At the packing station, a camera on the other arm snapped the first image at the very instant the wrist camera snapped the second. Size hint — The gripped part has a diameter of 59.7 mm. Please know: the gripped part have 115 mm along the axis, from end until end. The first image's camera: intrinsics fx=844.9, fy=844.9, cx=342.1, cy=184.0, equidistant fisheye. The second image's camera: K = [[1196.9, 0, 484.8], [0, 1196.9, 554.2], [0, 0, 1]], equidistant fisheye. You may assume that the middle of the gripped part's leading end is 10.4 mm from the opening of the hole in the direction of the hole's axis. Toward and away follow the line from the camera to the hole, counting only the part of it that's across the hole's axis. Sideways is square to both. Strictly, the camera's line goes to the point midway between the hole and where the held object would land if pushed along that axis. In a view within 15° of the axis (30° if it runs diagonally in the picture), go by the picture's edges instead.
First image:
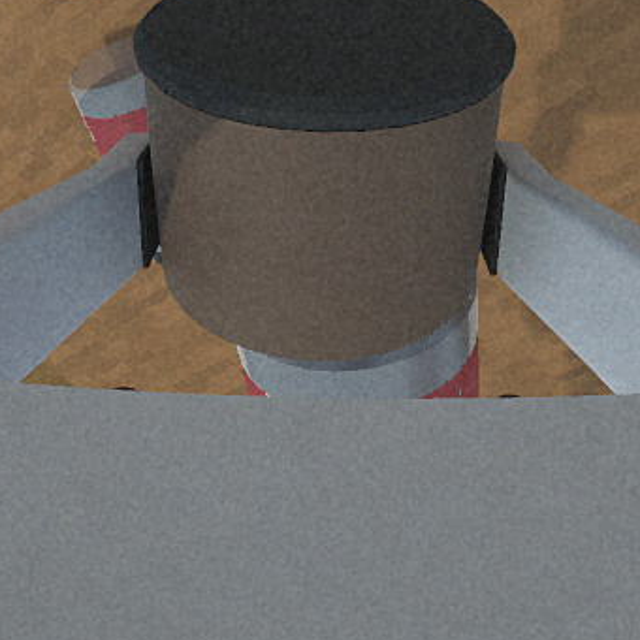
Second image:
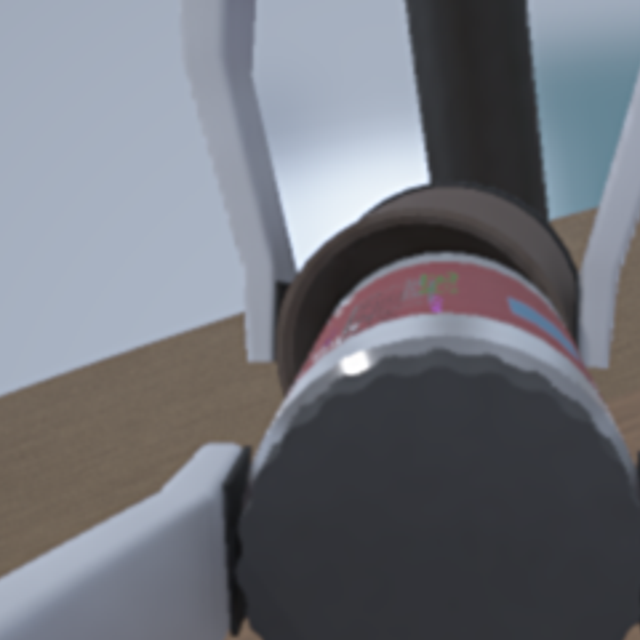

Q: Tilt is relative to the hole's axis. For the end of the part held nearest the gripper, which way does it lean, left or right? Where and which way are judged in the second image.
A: right
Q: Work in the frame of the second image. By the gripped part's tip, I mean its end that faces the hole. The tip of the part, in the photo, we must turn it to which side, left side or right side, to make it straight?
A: right
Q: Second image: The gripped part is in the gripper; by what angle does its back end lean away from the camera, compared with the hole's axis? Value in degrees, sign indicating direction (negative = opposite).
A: -6
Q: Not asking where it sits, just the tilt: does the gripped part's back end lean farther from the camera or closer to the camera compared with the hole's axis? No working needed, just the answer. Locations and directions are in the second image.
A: Closer
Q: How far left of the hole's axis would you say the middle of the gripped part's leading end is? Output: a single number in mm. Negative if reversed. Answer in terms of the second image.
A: -8.0
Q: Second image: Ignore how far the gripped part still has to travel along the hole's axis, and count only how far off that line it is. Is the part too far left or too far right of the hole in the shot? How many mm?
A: Right, 8.0 mm
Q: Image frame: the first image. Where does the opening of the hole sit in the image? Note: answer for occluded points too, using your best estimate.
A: [320, 251]
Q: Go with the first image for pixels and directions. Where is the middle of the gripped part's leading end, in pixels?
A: [350, 278]
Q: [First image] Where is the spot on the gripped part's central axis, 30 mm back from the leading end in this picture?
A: [362, 370]
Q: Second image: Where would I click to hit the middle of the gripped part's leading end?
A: [445, 383]
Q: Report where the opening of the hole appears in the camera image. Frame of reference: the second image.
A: [420, 357]
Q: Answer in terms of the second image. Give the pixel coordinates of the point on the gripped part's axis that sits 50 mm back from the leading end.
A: [444, 442]
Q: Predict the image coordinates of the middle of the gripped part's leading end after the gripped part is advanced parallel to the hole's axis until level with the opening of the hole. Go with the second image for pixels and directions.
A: [451, 372]
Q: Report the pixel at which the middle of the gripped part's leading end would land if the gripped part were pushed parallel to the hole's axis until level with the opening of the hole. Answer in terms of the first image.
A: [352, 243]
